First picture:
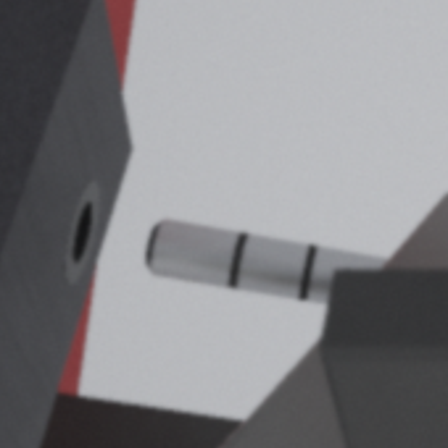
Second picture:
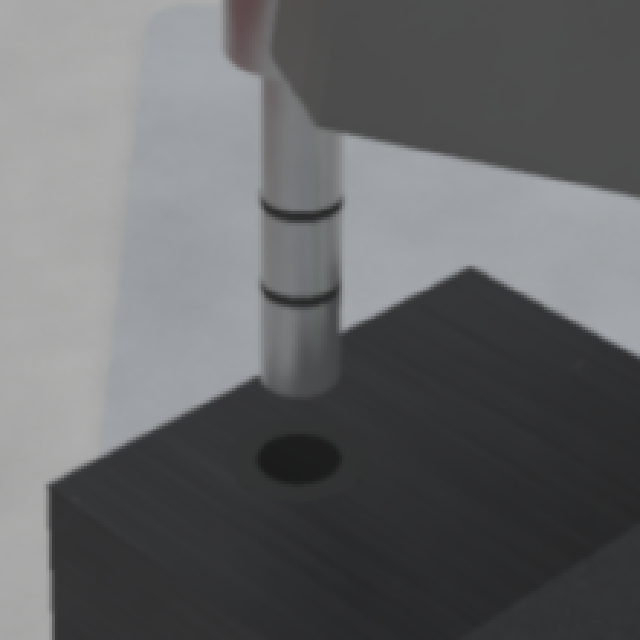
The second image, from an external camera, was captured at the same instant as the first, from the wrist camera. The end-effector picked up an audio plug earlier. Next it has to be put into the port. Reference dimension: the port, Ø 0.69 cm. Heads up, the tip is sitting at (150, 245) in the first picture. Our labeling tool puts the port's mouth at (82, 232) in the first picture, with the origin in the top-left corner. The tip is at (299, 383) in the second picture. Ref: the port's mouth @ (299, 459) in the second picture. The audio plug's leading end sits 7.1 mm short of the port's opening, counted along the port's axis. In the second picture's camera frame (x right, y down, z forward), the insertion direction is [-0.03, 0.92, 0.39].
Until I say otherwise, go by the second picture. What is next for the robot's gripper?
It's lined up and straight, so guide it straight in.
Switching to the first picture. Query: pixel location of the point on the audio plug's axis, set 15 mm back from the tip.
(290, 269)
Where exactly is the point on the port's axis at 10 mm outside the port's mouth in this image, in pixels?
(178, 249)
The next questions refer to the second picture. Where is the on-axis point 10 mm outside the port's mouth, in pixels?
(300, 353)
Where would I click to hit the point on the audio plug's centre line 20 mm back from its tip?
(301, 162)
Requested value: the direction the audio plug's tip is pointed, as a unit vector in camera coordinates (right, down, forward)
[-0.03, 0.92, 0.39]
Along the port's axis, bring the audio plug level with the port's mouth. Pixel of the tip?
(298, 458)
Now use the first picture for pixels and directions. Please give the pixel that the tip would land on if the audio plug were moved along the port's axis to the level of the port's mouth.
(82, 233)
